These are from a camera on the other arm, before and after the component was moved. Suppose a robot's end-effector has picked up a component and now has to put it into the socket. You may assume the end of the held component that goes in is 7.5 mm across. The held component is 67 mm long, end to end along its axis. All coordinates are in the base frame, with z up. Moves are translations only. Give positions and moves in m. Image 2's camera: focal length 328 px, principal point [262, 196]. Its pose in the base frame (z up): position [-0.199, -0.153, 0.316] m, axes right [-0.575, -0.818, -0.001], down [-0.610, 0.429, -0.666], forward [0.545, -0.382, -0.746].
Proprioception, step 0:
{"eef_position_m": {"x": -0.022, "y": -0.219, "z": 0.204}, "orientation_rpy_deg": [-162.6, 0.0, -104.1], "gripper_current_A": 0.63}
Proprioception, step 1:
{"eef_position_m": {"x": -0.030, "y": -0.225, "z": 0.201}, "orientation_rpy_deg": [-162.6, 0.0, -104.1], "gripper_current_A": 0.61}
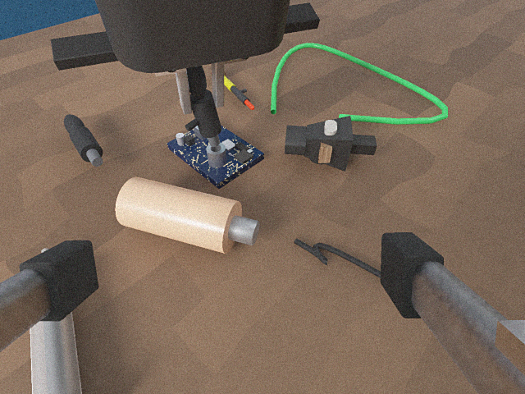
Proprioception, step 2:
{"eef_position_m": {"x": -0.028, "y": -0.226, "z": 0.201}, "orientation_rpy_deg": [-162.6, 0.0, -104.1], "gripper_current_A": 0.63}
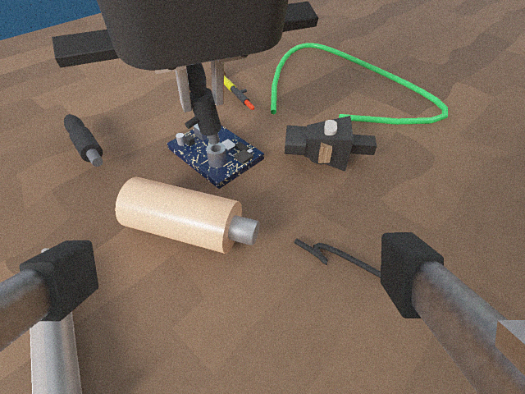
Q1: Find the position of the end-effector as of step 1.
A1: {"x": -0.030, "y": -0.225, "z": 0.201}
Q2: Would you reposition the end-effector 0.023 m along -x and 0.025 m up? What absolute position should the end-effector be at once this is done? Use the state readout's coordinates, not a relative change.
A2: {"x": -0.051, "y": -0.226, "z": 0.226}
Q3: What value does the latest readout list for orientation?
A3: [-162.6, 0.0, -104.1]
